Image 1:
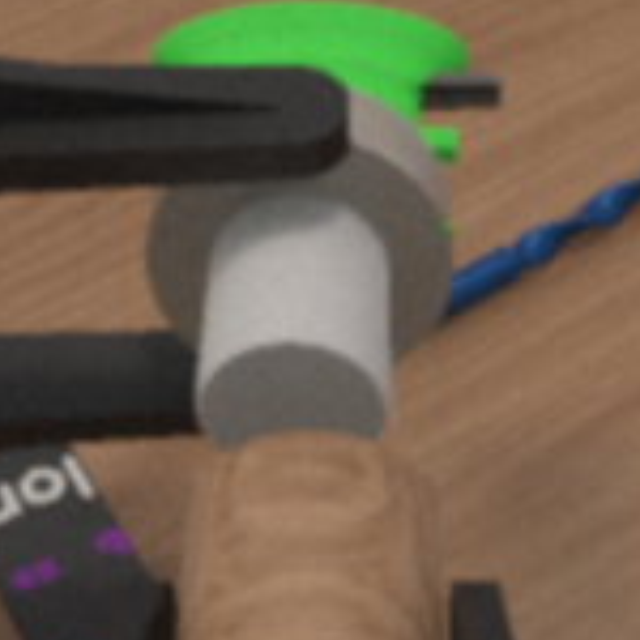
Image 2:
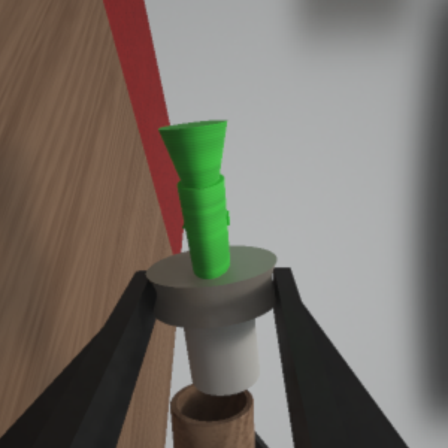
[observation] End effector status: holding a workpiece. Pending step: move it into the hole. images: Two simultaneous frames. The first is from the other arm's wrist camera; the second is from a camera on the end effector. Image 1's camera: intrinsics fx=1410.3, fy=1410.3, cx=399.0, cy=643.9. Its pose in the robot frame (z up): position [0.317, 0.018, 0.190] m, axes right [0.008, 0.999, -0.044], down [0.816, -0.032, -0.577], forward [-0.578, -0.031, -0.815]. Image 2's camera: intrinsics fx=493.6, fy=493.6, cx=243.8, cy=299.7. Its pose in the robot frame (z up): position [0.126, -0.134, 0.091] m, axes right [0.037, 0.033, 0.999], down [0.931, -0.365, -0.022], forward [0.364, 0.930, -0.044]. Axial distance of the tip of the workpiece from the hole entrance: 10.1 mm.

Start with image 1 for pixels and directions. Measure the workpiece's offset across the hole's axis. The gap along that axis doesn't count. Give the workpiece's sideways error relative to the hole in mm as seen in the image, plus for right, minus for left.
-3 mm
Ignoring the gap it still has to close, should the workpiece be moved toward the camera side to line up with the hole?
No
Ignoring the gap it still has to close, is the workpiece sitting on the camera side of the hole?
Yes
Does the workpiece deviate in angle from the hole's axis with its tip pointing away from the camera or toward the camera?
toward
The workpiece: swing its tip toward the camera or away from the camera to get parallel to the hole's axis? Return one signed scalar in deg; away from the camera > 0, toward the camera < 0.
5
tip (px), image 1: x=292, y=415
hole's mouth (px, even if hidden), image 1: x=315, y=514
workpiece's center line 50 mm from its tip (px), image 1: x=305, y=160
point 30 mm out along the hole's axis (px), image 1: x=321, y=323
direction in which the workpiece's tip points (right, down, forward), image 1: [0.01, 0.78, -0.63]
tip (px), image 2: x=226, y=377
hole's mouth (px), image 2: x=212, y=400
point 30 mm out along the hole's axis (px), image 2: x=207, y=316
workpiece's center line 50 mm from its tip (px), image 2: x=206, y=221
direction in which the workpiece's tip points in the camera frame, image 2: [0.10, 0.92, 0.37]
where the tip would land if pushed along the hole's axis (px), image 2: x=227, y=404
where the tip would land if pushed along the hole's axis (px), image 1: x=289, y=484
